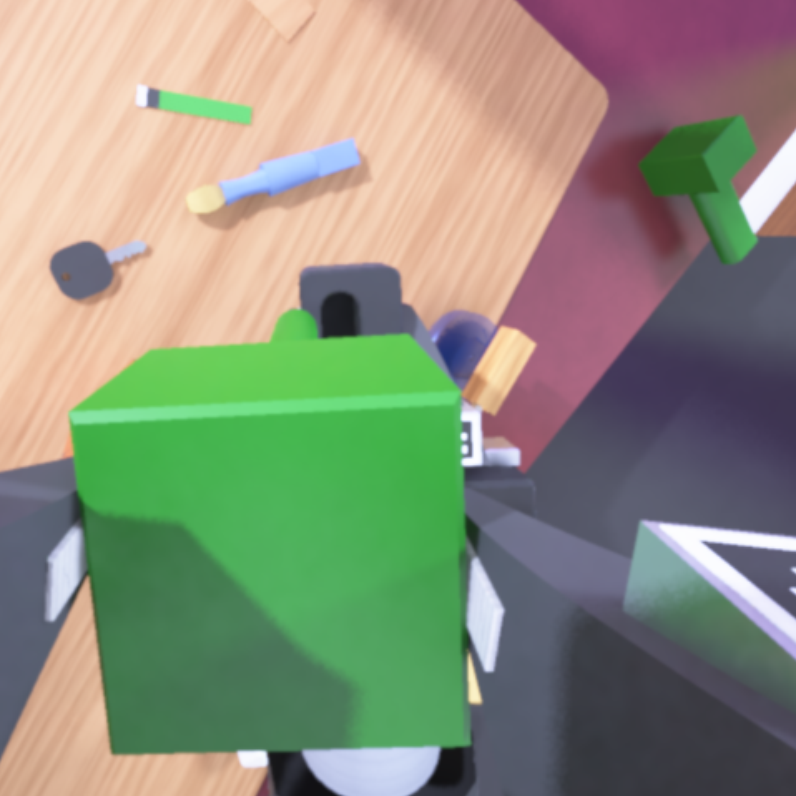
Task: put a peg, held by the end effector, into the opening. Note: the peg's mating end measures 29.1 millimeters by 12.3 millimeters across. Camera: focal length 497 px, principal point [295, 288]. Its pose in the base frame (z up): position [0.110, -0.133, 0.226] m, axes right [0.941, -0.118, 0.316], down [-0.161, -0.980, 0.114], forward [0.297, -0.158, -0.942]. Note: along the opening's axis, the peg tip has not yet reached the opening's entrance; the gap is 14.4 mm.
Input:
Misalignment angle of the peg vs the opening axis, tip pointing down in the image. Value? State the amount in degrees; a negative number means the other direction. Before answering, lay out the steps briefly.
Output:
Tip at [297, 357]
50 mm back along its center line: [291, 423]
If it were straight, that would be at [294, 420]
The difference has a component of 3.1 px down in the image
At about 4.93 px/mm, that's 3.1 / 4.93 = 0.6 mm
Its rear end leans asin(0.6 / 50) = 1° that way, so its tip points up in the image
=> -1

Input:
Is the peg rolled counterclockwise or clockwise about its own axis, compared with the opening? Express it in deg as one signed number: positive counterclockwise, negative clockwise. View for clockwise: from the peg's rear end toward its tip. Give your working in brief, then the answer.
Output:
Across its tip, its midline runs from [276, 358] to [318, 356]
Matched to the opening, that would run from [276, 358] to [318, 356]
So it's rolled about 0°
=> 0

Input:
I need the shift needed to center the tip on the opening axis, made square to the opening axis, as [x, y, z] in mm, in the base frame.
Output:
[13.5, 1.3, 4.6]

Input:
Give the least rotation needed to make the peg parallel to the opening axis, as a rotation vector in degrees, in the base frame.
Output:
[-1, 1, 0]

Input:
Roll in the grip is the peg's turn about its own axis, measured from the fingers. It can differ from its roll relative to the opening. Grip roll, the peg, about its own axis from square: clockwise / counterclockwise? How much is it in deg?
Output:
counterclockwise, 9°

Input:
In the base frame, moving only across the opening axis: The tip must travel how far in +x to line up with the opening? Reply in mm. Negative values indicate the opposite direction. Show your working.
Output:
Move right ≈ 14.0 mm, along [0.94, -0.12, 0.33]
Move down in the image ≈ -2.9 mm, along [-0.13, -0.99, 0.01]
x: 14.0 × 0.94 + -2.9 × -0.13 = 13.5 mm
=> +13.5

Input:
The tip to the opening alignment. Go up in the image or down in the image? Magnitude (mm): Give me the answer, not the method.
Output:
up, 2.9 mm

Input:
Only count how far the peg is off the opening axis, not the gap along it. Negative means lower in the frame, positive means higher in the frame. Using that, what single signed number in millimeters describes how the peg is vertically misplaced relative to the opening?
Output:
-2.9 mm

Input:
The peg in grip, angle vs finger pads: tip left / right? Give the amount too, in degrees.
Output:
0°
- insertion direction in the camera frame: [0.02, -0.11, 0.99]
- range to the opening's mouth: 16.2 cm
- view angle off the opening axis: 13°
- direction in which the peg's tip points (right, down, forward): [0.03, -0.12, 0.99]
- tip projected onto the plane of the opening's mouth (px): [298, 346]
